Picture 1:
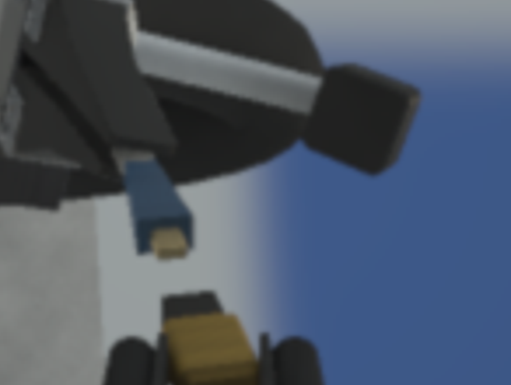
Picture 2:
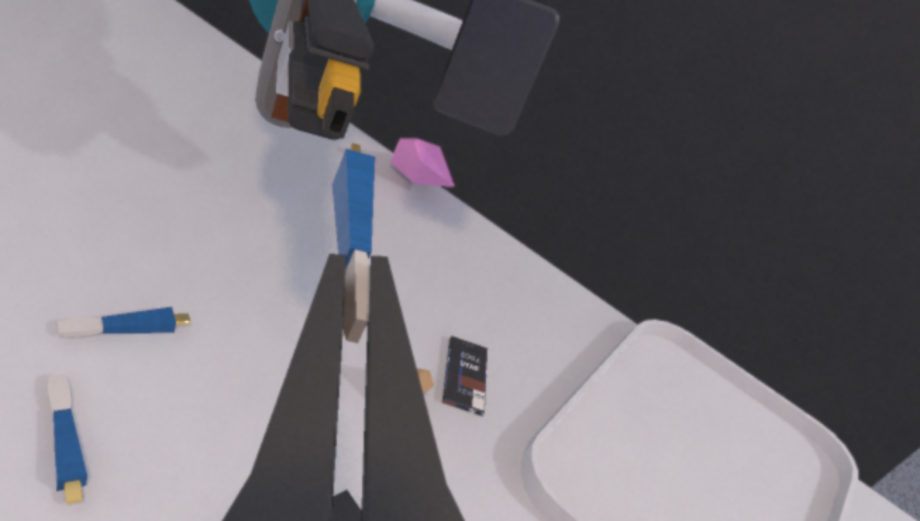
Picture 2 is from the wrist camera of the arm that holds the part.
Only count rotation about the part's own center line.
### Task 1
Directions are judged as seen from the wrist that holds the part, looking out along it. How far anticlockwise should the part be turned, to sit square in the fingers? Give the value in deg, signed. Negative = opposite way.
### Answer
16.9
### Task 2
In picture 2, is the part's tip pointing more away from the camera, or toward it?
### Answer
Away
